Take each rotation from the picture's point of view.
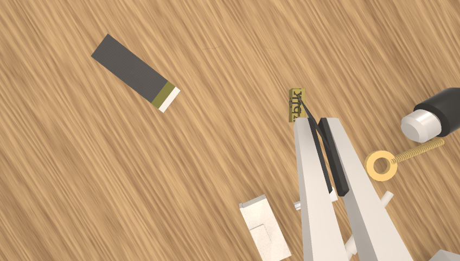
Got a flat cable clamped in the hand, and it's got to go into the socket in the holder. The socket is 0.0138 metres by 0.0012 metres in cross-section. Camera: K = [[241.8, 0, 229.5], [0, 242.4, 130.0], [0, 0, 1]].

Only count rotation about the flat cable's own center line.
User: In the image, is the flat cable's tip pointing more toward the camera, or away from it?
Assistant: away
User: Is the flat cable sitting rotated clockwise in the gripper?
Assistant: no
